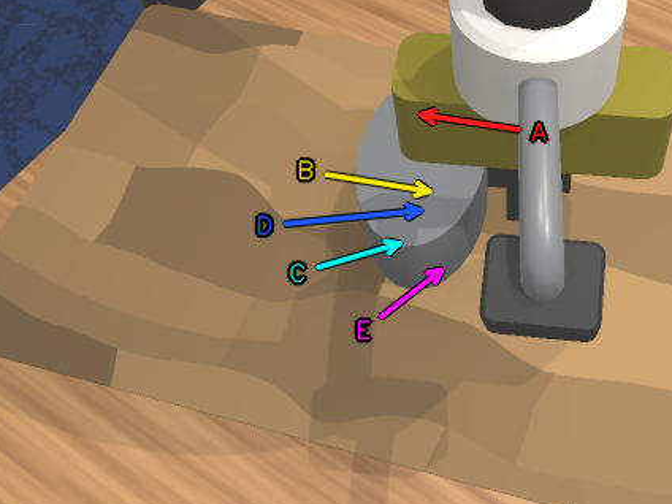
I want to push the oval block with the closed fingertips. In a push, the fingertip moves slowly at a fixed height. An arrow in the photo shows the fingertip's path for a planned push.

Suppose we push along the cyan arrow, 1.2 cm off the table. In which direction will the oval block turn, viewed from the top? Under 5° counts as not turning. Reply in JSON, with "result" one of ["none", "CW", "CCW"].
{"result": "CCW"}
